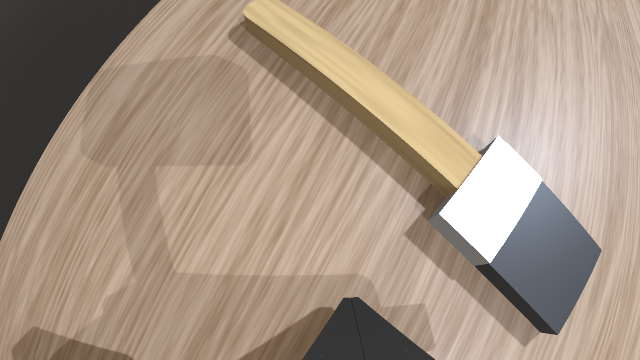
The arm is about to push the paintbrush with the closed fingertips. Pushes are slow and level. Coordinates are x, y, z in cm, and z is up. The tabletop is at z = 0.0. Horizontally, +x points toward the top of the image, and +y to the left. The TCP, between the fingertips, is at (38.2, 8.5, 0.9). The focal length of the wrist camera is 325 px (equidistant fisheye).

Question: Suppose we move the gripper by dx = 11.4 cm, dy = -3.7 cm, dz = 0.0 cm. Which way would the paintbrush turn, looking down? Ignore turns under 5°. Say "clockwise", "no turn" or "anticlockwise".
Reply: clockwise

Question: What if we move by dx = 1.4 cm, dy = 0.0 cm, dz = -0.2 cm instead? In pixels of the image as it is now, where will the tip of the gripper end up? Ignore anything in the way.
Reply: (349, 261)
